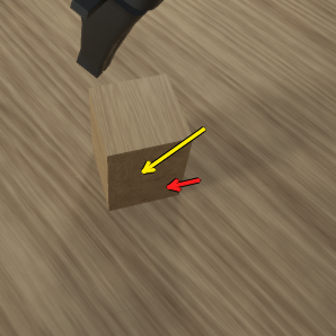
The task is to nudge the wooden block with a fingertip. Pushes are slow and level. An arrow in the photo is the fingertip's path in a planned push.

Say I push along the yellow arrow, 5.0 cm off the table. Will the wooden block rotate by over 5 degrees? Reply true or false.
true
